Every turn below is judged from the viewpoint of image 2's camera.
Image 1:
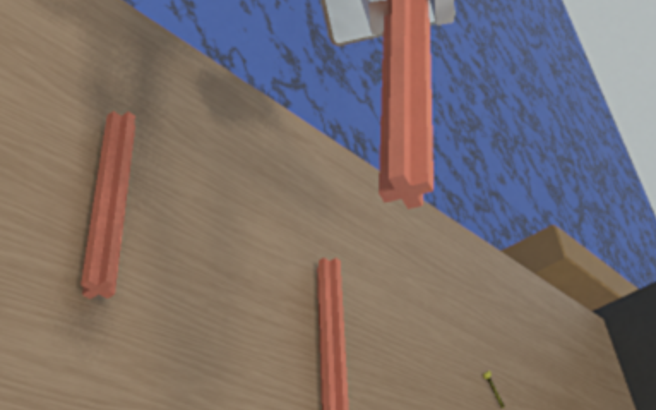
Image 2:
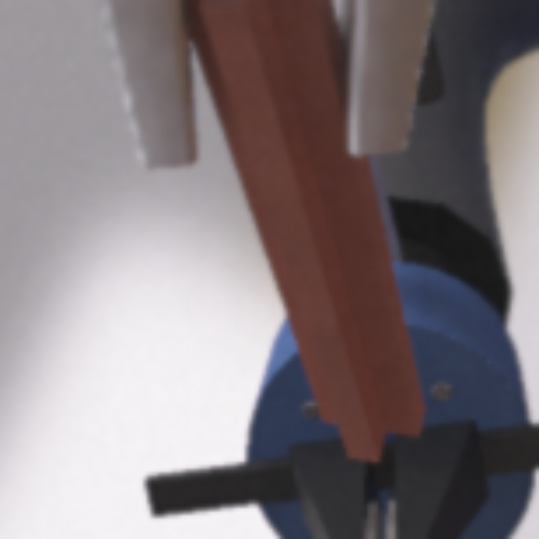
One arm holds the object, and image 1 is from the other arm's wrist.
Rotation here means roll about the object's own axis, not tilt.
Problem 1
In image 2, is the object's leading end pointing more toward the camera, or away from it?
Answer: Away
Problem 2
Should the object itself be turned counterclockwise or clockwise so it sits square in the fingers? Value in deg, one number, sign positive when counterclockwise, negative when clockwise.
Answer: 18
